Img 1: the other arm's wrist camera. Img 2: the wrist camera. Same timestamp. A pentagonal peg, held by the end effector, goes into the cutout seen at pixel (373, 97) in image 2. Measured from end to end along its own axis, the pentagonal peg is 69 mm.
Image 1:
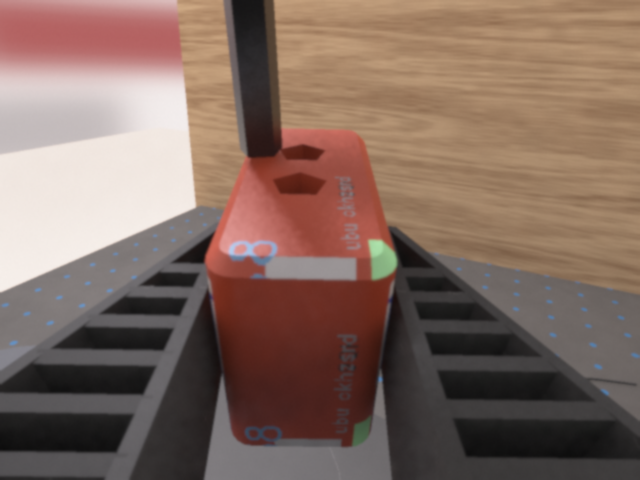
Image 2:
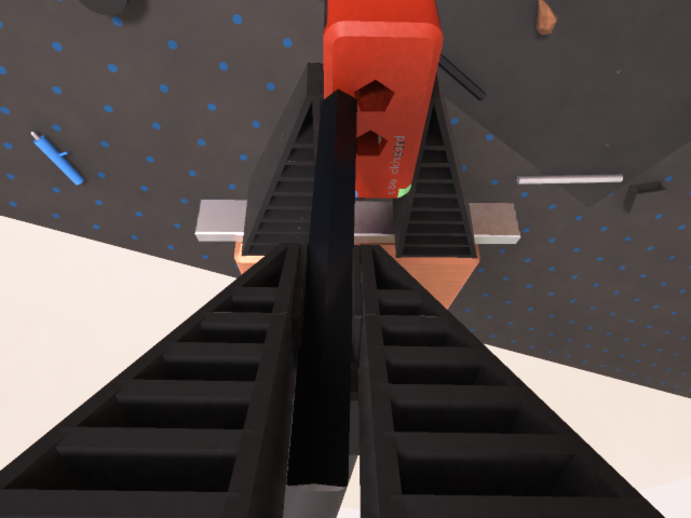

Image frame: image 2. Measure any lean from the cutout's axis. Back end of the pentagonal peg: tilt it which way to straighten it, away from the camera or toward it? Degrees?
Away from the camera, 2°

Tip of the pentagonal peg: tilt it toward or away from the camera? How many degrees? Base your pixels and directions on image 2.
Toward, 2°

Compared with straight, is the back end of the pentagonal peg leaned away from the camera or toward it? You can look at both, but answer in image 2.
Toward the camera

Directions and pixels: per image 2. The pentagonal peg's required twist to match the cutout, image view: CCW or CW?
CW

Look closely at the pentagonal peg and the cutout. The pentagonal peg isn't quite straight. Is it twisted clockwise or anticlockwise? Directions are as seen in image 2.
anticlockwise

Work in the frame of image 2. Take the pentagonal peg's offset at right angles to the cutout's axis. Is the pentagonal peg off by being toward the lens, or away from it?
Away from the lens, 1 mm.

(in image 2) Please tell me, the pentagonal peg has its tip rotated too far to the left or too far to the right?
Too far to the right.

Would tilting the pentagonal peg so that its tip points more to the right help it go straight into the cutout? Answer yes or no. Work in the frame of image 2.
no

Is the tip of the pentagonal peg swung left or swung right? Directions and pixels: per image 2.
It's swung right.

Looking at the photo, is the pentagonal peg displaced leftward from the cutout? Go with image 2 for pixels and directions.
Yes
